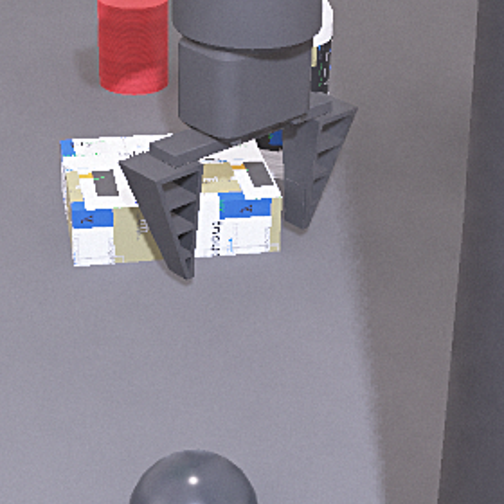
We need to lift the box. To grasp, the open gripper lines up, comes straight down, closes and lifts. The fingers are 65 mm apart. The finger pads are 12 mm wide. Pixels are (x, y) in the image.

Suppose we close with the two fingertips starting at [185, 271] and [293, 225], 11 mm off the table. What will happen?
A finger catches its edge, and pushes it aside.
